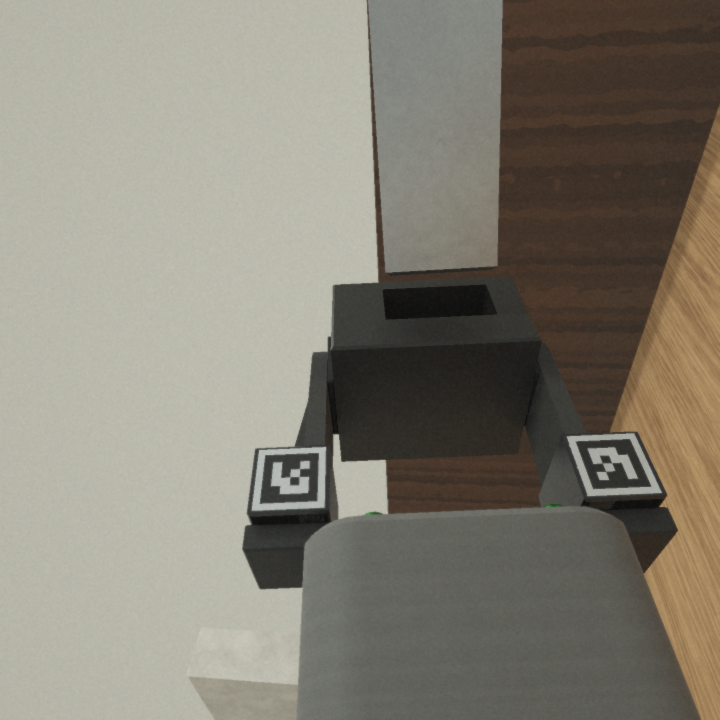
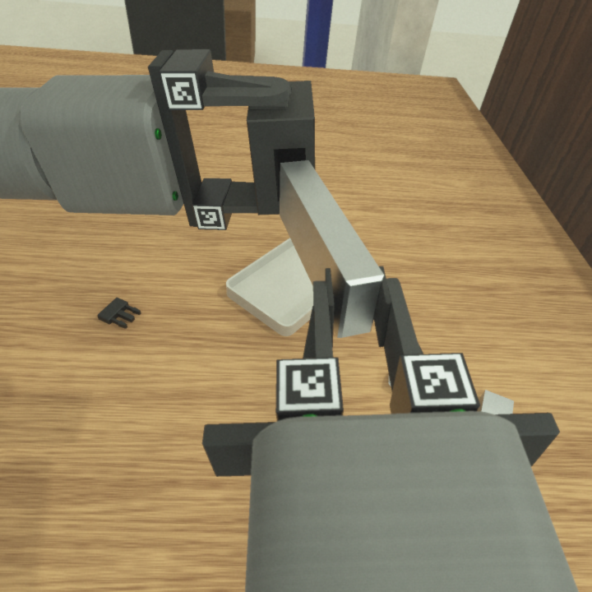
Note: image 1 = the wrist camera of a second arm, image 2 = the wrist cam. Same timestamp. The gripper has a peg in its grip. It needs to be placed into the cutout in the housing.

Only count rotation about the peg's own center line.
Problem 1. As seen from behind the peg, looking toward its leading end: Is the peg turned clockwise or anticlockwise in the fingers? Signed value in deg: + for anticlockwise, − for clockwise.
-5
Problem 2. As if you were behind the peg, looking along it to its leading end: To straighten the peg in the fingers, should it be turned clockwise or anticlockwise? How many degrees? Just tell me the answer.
Anticlockwise, 5 deg
